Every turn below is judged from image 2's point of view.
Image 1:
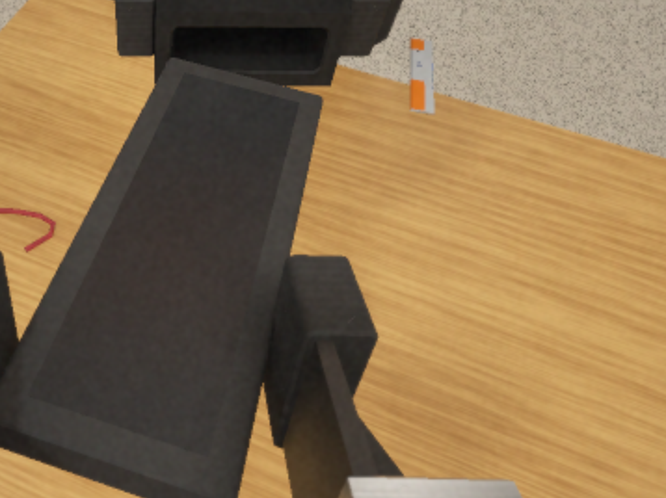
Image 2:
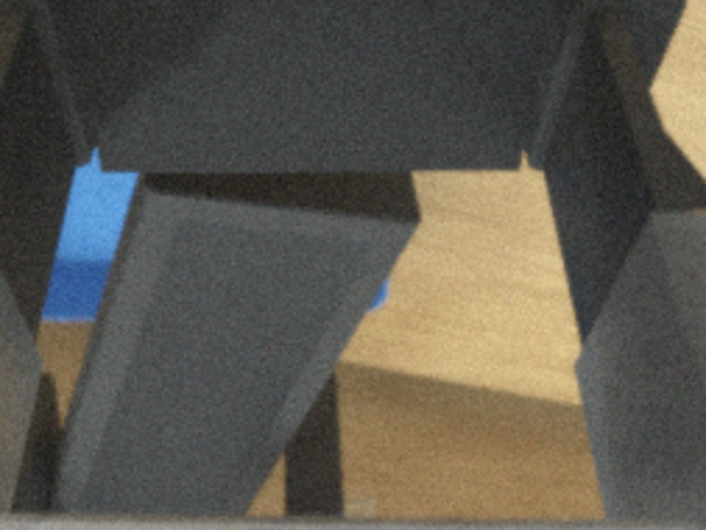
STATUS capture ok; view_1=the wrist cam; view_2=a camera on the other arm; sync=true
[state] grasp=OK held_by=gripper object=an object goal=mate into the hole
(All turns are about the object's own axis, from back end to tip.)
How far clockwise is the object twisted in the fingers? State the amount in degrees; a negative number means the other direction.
-4
